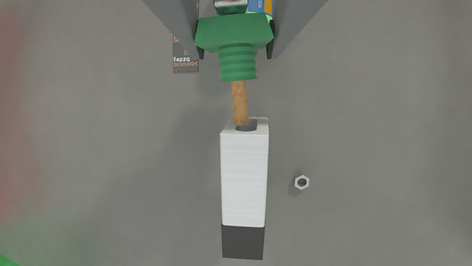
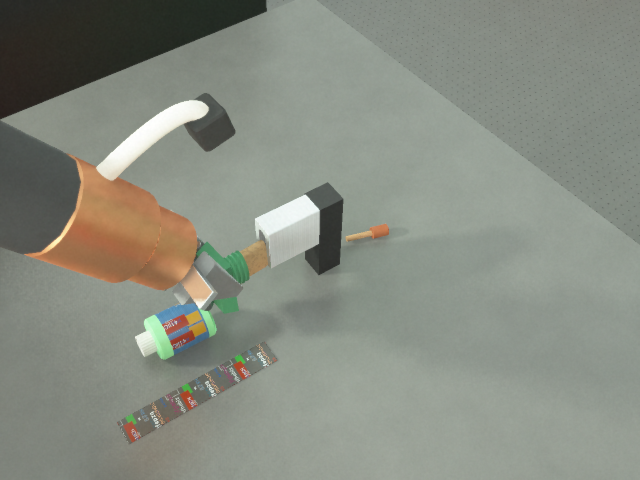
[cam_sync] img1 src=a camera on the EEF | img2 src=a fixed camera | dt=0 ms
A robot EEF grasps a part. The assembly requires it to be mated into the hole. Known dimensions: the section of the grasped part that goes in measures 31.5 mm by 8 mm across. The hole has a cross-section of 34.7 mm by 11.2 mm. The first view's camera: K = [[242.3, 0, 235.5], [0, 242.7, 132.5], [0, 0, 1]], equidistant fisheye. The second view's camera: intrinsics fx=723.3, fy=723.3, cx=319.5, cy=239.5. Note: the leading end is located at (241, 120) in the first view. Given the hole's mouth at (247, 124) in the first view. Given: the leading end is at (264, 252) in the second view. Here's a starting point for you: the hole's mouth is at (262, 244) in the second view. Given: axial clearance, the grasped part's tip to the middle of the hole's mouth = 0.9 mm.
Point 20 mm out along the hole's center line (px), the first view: (247, 88)
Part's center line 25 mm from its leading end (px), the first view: (238, 77)
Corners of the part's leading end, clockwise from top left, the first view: (236, 116), (247, 115), (248, 124), (234, 126)
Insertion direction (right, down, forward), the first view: [0.00, 0.97, 0.24]
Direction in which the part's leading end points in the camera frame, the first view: [0.08, 0.97, 0.25]
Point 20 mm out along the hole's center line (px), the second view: (242, 254)
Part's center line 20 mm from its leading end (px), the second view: (245, 263)
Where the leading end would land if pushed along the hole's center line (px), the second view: (265, 252)
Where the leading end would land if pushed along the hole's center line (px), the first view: (241, 121)
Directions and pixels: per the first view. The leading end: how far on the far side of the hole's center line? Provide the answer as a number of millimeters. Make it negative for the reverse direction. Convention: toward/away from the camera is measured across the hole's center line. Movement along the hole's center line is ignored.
8
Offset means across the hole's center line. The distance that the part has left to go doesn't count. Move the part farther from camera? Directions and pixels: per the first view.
No
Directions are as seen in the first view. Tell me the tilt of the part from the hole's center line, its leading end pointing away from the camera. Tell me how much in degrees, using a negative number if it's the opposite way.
0
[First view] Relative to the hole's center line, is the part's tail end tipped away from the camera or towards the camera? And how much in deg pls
0°
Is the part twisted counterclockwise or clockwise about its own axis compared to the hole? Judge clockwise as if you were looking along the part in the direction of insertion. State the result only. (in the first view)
Counterclockwise
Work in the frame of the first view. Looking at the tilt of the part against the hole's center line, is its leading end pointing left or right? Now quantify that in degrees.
5° right
